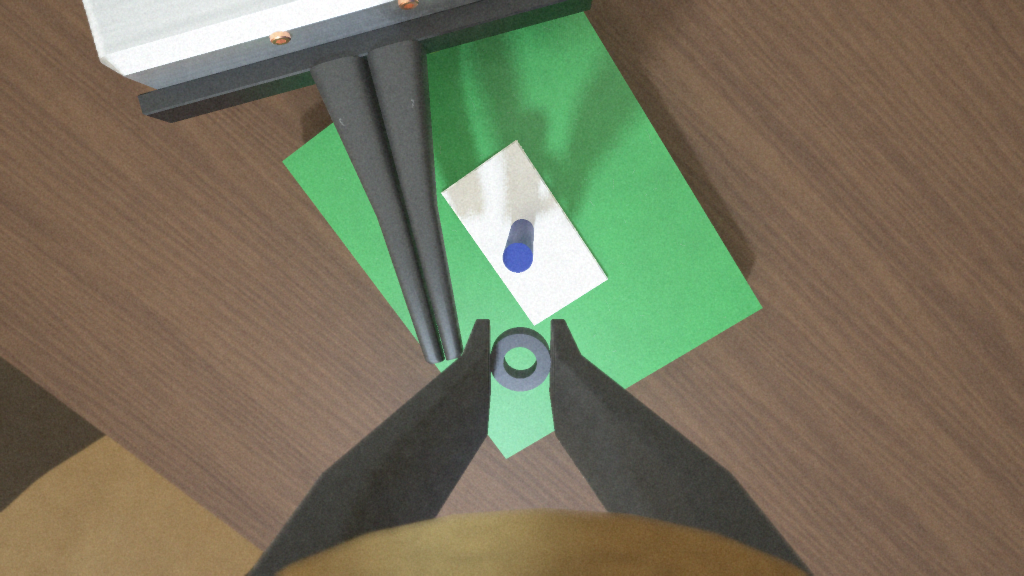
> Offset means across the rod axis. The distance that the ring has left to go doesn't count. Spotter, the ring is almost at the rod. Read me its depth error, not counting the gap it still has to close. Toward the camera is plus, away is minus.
-26 mm

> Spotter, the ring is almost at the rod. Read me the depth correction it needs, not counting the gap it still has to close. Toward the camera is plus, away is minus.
+26 mm

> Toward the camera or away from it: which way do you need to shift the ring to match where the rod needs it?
Toward

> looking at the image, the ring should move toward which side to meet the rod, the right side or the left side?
the left side

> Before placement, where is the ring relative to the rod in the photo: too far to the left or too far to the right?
It's too far to the right.

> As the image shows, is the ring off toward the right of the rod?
Yes
